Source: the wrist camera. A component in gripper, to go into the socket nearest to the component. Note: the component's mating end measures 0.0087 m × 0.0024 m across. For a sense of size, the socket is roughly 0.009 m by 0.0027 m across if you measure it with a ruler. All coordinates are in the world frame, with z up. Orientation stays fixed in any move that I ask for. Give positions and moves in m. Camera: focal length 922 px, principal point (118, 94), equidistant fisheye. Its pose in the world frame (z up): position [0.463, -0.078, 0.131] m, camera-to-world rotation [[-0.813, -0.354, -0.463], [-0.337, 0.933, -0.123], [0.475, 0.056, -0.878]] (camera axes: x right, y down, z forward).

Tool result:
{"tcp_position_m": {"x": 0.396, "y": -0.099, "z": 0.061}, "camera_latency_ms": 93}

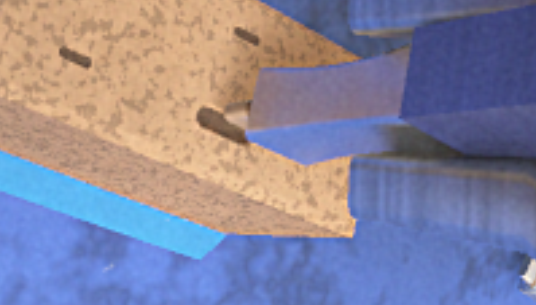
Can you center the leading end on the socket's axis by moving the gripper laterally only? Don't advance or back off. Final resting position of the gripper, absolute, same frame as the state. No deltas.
{"x": 0.396, "y": -0.099, "z": 0.061}
